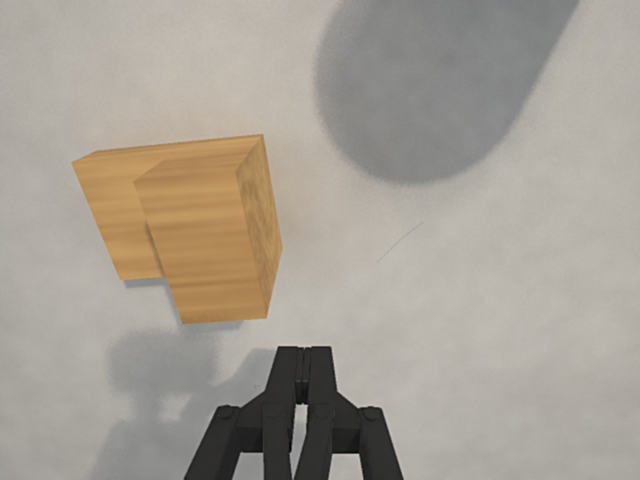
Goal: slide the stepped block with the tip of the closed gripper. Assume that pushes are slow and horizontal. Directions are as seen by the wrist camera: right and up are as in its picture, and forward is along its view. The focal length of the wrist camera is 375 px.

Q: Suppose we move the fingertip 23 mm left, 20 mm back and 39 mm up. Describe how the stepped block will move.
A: It slides, and turns counterclockwise by about 15° (seen from above).
